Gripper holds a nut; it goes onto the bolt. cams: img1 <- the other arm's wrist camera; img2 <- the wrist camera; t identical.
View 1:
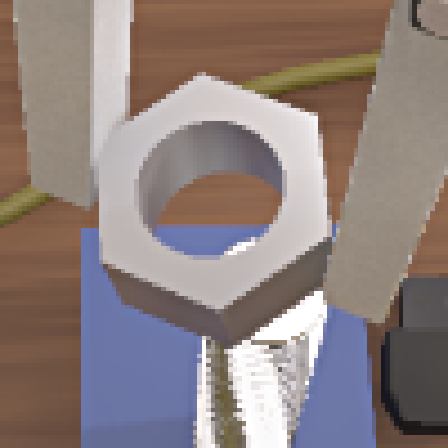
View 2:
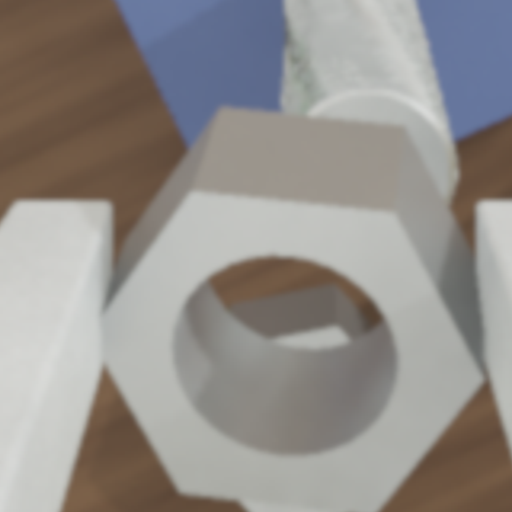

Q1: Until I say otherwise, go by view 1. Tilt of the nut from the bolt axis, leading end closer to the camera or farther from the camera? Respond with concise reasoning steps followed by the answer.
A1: Leading end at (224, 235)
10 mm back along its center line: (214, 201)
If it were straight, that would be at (228, 193)
The difference has a component of 8.4 px closer to the camera
At about 7.58 px/mm, that's 8.4 / 7.58 = 1.1 mm
Its rear end leans asin(1.1 / 10) = 6° that way, so its leading end points farther from the camera
=> Farther
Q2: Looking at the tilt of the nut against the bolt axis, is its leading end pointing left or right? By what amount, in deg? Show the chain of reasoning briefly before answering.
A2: Leading end at (224, 235)
10 mm back along its center line: (214, 201)
If it were straight, that would be at (228, 193)
The difference has a component of 13.5 px left
At about 8.73 px/mm, that's 13.5 / 8.73 = 1.5 mm
Its rear end leans asin(1.5 / 10) = 9° that way, so its leading end points right
=> Right, 9 degrees
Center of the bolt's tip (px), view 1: (268, 289)
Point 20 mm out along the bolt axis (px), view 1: (280, 213)
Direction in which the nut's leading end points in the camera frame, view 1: [0.20, 0.42, 0.88]
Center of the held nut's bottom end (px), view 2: (304, 256)
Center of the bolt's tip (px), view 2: (369, 172)
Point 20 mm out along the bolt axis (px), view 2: (380, 265)
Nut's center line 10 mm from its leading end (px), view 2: (289, 328)
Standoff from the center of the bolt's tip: 13.6 mm
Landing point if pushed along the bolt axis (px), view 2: (303, 194)
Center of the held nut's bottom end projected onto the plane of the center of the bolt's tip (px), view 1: (220, 285)
